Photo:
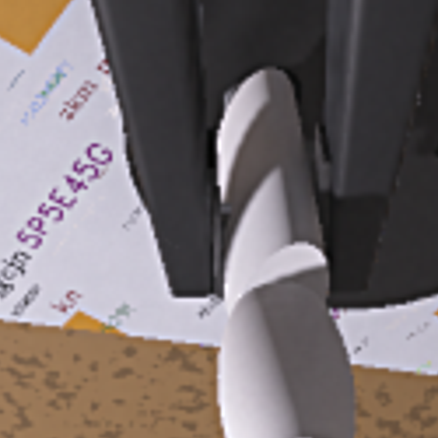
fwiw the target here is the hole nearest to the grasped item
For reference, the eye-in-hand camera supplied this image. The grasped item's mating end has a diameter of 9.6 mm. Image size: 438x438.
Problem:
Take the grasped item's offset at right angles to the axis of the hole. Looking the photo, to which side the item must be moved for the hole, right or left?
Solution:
Right
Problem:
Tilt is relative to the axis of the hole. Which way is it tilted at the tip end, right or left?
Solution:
left
